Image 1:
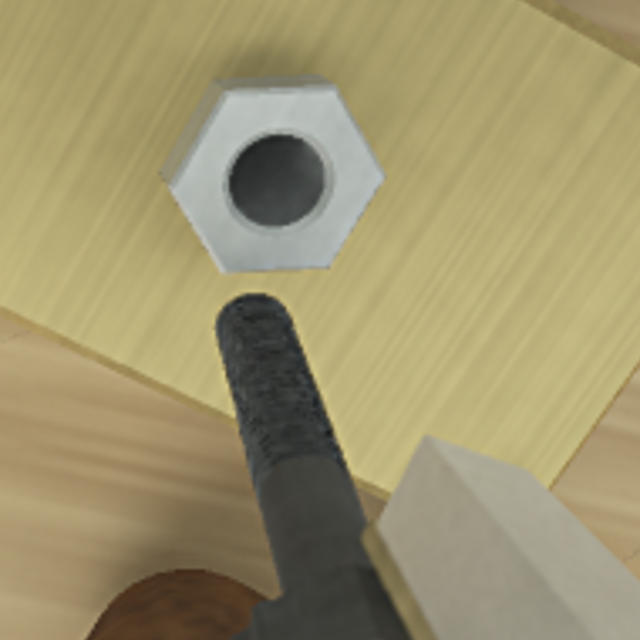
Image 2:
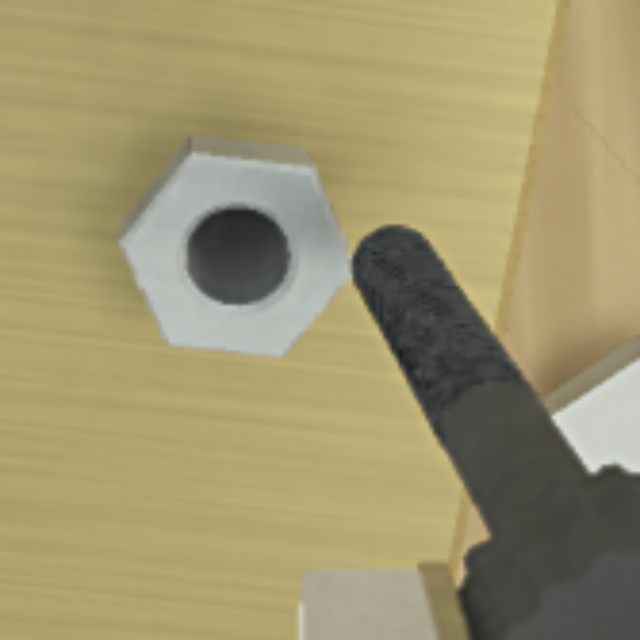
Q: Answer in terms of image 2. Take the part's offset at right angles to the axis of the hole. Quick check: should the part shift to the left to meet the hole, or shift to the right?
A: It should shift to the left.
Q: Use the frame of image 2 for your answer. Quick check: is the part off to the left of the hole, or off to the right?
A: It's off to the right.
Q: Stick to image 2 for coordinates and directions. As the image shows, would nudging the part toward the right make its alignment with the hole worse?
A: Yes
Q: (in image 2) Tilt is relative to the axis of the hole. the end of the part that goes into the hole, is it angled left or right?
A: left
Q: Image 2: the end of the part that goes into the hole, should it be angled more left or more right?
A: right
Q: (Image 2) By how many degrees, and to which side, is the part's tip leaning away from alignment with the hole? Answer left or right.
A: 6 degrees, left
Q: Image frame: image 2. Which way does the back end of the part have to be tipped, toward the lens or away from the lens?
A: Toward the lens
